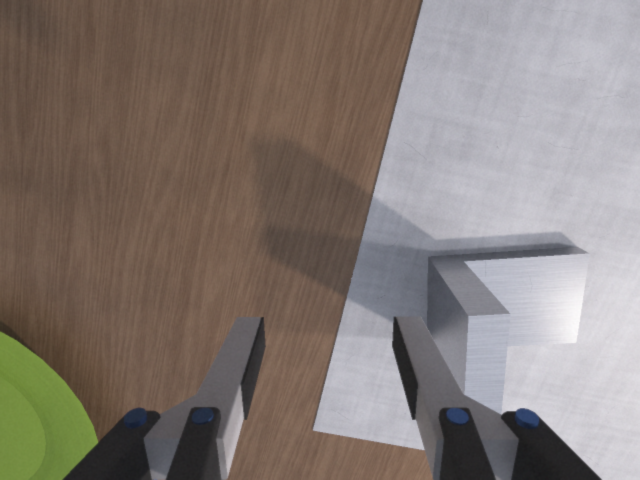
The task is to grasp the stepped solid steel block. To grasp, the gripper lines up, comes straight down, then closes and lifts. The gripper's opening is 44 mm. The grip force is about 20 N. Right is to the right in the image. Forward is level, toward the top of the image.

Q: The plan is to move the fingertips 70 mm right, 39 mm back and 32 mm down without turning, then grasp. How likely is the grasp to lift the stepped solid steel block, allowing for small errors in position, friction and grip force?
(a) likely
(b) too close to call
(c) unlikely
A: b
